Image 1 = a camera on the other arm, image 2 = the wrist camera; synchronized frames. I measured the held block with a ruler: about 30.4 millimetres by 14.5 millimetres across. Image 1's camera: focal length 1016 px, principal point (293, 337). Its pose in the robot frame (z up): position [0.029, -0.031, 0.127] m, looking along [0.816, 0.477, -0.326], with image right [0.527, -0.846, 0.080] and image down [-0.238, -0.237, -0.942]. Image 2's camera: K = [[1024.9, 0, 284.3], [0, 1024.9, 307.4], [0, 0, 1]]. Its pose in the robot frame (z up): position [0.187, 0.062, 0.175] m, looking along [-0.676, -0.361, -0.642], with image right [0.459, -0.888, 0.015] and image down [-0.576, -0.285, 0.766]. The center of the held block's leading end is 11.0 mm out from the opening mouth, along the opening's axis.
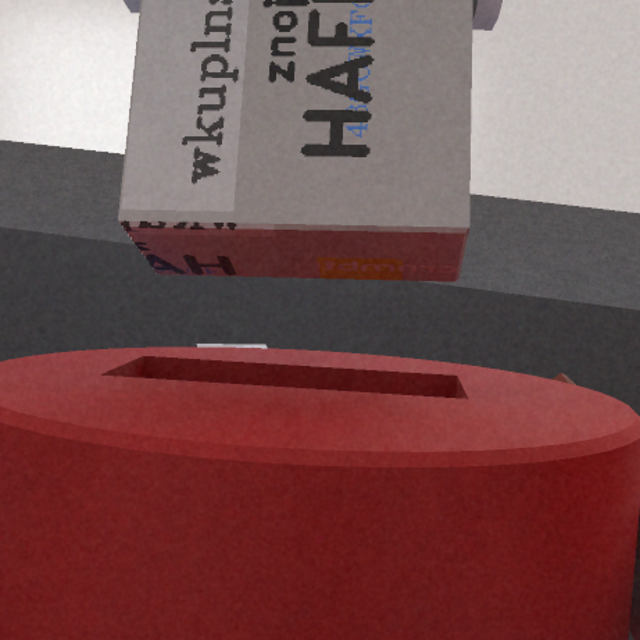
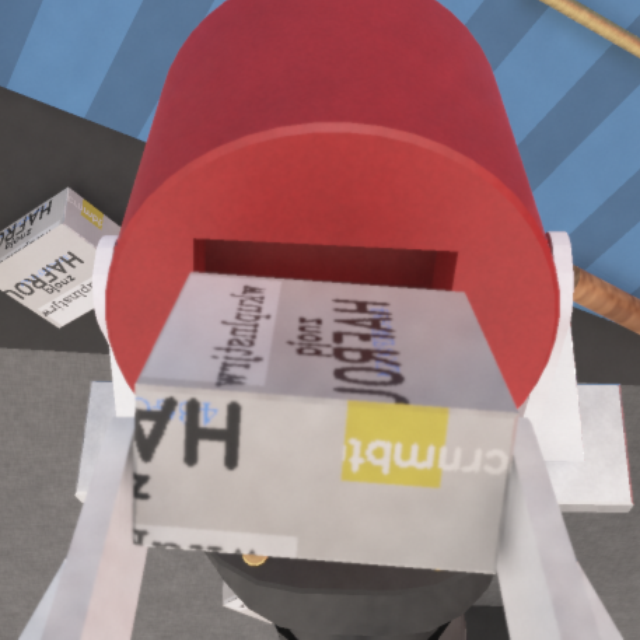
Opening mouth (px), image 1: (290, 375)
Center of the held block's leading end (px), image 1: (297, 255)
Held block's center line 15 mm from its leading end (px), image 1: (306, 107)
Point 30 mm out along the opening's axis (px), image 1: (307, 42)
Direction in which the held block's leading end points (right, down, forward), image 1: [-0.06, 0.97, -0.24]
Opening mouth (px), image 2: (321, 297)
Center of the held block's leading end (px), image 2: (322, 342)
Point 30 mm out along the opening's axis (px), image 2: (321, 475)
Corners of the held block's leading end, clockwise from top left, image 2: (191, 271), (464, 291), (449, 412), (186, 391)
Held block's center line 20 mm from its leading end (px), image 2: (320, 411)
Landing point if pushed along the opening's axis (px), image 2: (322, 286)
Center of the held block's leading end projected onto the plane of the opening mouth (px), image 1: (291, 373)

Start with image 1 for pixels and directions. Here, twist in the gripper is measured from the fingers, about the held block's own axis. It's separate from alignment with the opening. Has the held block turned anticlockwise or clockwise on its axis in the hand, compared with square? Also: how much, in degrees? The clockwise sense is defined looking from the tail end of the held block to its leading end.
4.4° clockwise

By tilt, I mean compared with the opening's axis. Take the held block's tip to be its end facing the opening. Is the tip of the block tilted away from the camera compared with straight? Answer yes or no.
no

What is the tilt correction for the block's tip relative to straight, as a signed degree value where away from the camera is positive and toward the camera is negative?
+19.4°

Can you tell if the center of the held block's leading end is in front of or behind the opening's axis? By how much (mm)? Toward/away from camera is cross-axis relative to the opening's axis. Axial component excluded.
1.7 mm behind

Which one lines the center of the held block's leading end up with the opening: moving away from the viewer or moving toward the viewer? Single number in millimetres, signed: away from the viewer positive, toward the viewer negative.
-1.7

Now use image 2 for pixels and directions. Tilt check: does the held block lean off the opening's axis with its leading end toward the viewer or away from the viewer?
Away

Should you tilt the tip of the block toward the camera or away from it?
toward
